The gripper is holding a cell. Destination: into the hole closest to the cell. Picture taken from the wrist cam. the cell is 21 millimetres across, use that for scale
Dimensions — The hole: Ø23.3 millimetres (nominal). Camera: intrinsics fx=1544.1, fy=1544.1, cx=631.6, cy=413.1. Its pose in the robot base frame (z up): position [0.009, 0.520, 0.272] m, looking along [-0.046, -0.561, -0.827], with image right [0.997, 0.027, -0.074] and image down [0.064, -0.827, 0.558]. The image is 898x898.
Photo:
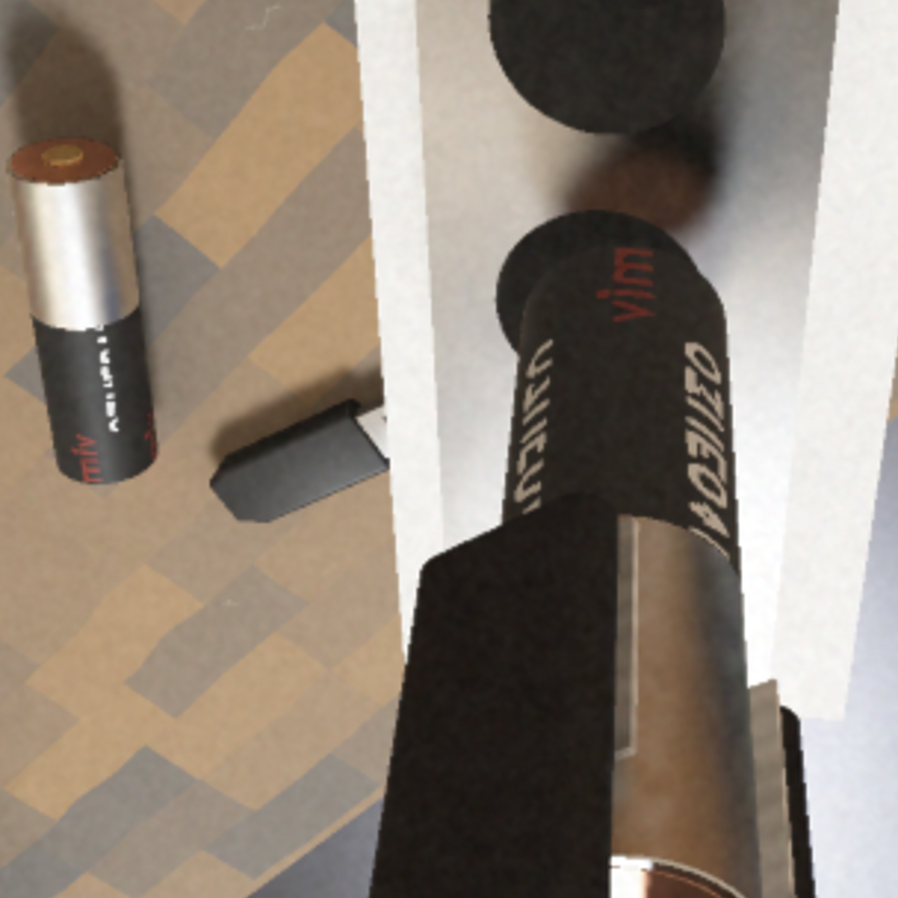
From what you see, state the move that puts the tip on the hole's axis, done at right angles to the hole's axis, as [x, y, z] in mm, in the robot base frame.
[-3.2, -3.5, 0.0]
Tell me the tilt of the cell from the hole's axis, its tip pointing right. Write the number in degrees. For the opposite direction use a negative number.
-5
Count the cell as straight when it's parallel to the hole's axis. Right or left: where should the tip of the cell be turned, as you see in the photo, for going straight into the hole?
right
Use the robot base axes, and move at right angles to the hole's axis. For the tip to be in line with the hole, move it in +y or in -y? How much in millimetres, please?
-y, 3 mm
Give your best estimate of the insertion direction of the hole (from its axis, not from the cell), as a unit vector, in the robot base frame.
[0.00, 0.00, -1.00]
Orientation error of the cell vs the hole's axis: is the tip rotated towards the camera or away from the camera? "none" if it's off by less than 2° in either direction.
towards
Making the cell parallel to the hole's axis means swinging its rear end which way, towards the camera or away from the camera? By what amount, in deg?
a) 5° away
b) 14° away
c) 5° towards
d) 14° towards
c
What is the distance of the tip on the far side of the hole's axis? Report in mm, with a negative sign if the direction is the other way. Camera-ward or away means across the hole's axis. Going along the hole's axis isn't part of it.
-4
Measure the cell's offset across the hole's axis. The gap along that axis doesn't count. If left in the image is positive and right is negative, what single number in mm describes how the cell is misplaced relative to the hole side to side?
-3 mm
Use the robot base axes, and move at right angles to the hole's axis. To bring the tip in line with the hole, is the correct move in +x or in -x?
-x
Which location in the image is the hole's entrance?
(601, 306)
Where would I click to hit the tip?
(624, 327)
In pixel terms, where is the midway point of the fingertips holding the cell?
(618, 640)
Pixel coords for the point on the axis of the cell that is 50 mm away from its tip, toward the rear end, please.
(615, 714)
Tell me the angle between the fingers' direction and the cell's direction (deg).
0°
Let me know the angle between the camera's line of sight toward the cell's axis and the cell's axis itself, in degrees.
37°
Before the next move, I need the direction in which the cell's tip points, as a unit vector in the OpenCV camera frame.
[0.01, -0.64, 0.77]
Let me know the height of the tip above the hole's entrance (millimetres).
10 mm
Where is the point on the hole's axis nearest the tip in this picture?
(592, 354)
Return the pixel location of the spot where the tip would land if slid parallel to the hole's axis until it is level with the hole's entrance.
(631, 280)
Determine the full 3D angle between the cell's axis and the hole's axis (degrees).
7°
